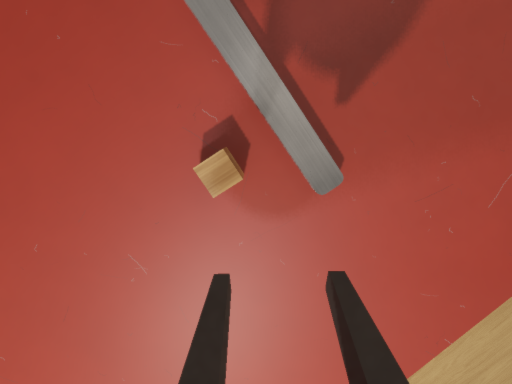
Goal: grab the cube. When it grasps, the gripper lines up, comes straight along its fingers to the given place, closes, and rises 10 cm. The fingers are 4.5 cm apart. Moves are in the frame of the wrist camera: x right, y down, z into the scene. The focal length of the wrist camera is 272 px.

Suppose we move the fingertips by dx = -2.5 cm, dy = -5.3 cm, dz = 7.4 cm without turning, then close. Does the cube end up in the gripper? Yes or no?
No

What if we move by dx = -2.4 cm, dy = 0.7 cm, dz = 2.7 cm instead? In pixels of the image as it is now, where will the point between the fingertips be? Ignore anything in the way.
(232, 276)

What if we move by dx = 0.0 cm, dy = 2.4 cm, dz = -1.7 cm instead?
(282, 352)

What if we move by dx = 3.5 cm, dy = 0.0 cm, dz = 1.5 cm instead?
(342, 270)

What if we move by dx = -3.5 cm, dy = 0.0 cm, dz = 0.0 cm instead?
(202, 280)
